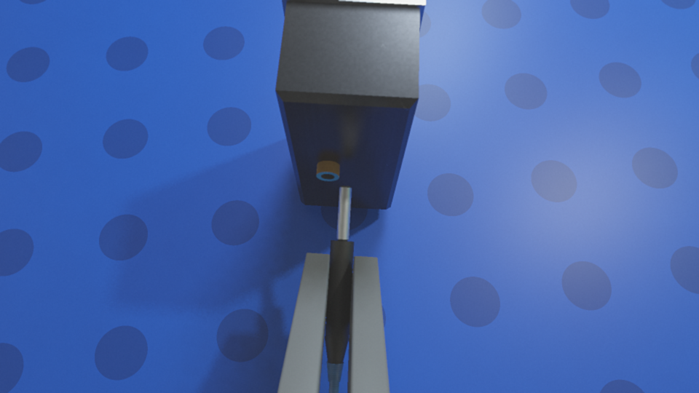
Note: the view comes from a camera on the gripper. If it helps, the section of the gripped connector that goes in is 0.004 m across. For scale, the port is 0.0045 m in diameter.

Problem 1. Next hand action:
Tilt the gripped connector's back end 17° toward the camera, pivoting on its leading end. Move the gripped connector 0.6 cm left and 0.3 cm toward the camera. Then push it straight in.
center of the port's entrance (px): (327, 176)
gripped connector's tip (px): (345, 186)
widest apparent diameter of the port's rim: 14 px
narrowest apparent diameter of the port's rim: 5 px
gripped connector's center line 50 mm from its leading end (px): (336, 340)
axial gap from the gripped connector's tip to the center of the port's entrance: 0.2 cm
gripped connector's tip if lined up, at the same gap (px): (327, 180)
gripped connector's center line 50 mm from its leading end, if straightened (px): (335, 343)
